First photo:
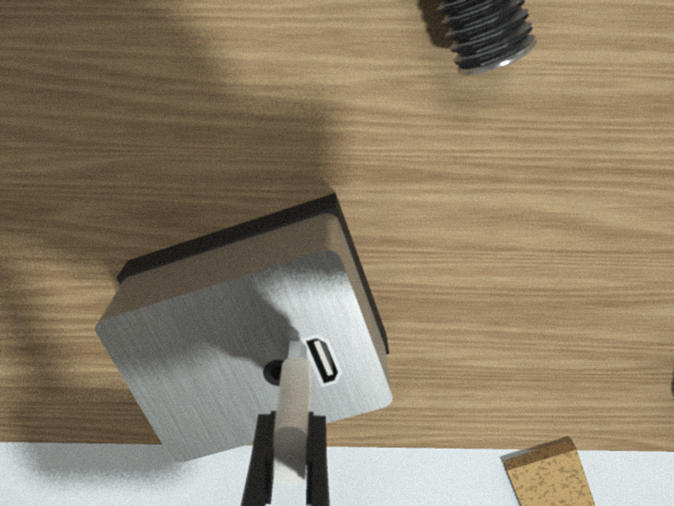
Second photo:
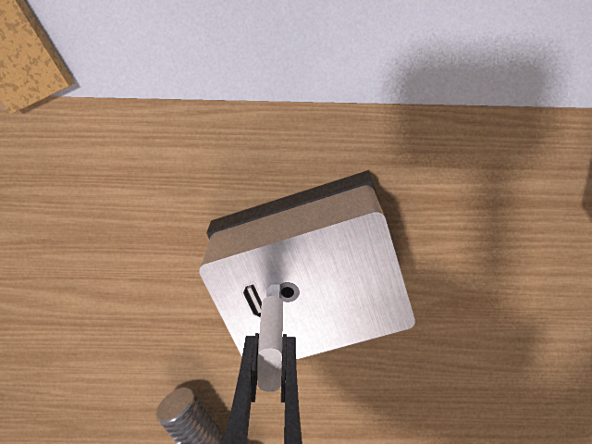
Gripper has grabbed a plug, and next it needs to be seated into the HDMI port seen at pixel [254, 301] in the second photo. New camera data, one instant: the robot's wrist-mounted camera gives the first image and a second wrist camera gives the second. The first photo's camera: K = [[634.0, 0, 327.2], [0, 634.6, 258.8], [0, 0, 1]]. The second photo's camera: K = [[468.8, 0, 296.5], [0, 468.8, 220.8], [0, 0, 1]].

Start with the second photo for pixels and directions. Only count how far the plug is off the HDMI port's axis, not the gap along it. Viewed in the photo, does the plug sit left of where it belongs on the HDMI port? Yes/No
No

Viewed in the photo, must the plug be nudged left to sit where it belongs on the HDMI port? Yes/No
Yes

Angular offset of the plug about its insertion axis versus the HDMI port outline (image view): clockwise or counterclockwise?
clockwise

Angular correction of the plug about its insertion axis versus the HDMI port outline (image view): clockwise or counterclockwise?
counterclockwise

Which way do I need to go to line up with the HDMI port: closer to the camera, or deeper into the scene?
Deeper into the scene.

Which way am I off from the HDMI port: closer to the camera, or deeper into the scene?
Closer to the camera.
